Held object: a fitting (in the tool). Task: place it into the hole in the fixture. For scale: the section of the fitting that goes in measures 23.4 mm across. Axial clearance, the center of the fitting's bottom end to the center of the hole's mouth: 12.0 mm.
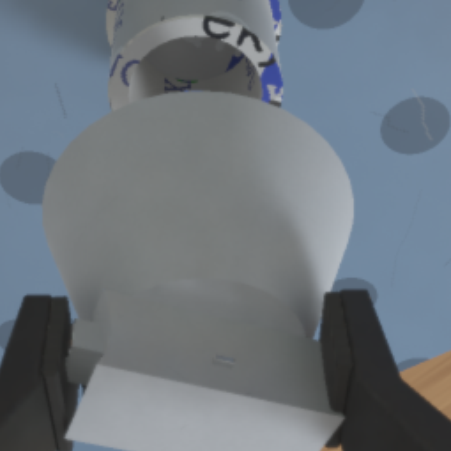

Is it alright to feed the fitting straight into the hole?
Yes. It's lined up and straight, so slide it straight in.
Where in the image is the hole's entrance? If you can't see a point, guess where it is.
(195, 95)
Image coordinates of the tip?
(196, 131)
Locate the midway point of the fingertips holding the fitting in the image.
(197, 335)
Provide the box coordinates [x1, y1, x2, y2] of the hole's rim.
[128, 35, 262, 149]
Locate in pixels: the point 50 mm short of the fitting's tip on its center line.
(201, 325)
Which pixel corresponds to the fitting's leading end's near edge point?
(195, 90)
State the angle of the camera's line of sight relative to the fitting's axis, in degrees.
35.0 degrees
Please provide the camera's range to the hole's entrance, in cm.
18.4 cm
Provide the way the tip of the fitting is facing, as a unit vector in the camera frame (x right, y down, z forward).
[-0.03, -0.68, 0.74]
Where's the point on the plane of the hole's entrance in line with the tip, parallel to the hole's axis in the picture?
(195, 96)
